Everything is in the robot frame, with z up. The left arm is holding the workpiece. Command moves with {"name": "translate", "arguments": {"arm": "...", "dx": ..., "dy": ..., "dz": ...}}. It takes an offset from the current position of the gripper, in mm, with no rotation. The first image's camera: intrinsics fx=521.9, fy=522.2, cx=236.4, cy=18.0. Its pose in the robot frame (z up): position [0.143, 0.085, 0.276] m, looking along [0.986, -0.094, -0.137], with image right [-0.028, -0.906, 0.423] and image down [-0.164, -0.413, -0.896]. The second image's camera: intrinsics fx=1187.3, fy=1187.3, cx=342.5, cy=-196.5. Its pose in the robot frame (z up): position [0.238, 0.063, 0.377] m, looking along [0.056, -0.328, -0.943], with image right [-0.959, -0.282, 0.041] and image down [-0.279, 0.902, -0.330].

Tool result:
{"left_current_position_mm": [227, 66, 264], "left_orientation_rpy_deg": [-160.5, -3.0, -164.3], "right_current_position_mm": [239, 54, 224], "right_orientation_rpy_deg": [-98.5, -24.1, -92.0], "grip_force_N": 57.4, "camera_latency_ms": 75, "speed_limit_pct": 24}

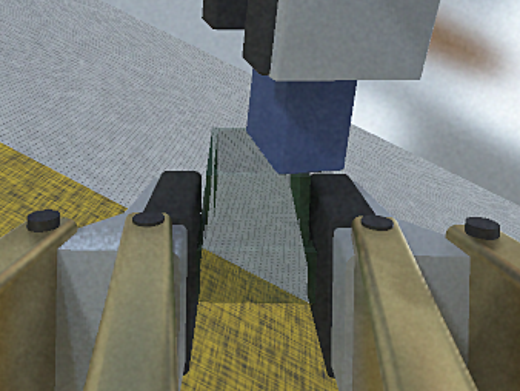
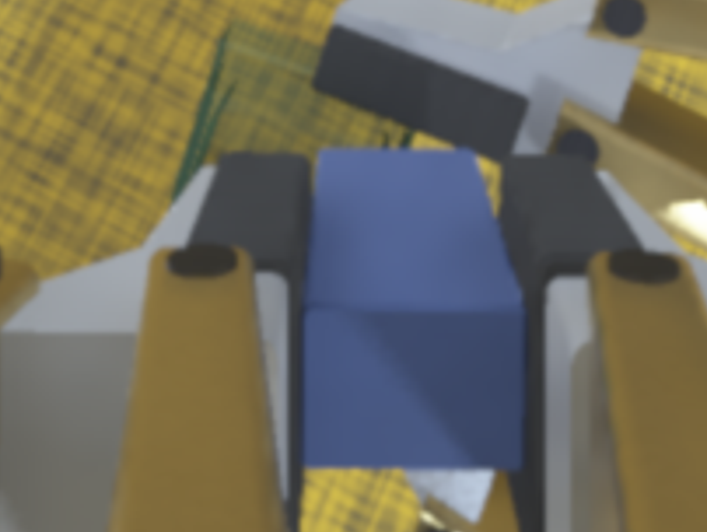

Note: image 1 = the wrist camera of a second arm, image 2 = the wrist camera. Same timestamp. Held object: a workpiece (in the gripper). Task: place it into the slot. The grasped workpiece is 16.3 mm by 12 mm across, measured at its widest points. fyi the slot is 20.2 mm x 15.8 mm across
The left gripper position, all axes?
[227, 66, 264]

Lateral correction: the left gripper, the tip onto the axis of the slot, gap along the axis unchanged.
{"name": "translate", "arguments": {"arm": "left", "dx": 12, "dy": 5, "dz": -2}}
